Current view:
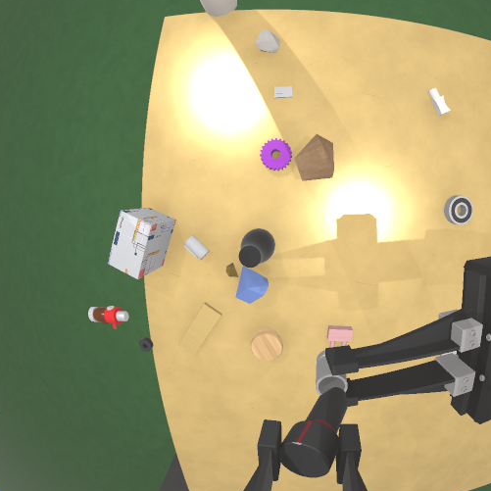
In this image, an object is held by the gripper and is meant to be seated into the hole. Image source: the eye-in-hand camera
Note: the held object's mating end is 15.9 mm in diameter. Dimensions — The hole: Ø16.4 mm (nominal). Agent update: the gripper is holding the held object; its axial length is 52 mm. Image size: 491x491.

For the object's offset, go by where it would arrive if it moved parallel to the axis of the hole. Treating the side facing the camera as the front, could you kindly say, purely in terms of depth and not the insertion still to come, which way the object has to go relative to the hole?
Toward the back
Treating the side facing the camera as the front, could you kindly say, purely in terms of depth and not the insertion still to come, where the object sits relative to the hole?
In front of it
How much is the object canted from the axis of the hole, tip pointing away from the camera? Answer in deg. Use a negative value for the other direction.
1.5
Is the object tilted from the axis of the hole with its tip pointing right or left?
right
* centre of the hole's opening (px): (331, 386)
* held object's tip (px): (337, 394)
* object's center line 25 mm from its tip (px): (323, 422)
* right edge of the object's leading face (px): (345, 394)
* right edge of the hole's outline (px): (344, 386)
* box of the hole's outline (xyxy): [318, 376, 344, 396]
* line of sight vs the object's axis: 39.3°
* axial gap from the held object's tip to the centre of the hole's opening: 22.3 mm
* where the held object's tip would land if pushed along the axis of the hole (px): (335, 372)
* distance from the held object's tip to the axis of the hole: 11.4 mm
